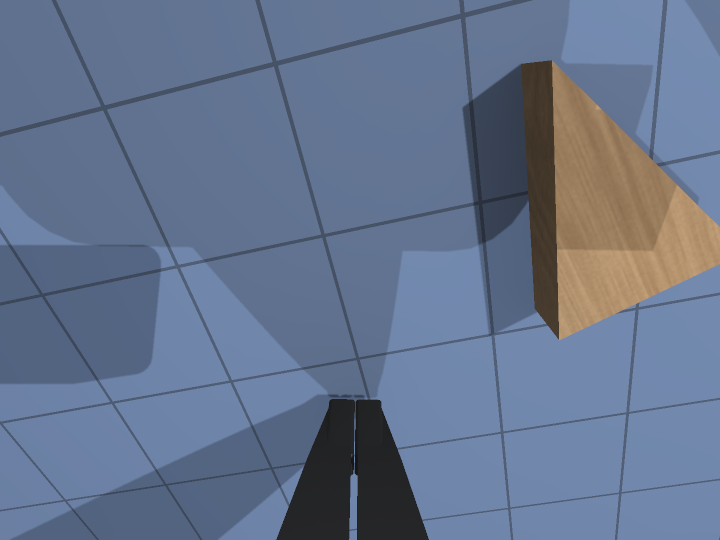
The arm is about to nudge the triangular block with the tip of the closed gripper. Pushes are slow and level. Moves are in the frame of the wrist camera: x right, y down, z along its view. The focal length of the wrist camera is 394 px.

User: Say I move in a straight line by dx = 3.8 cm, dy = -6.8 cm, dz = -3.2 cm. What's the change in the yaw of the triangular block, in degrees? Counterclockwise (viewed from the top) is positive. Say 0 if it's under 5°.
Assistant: -25
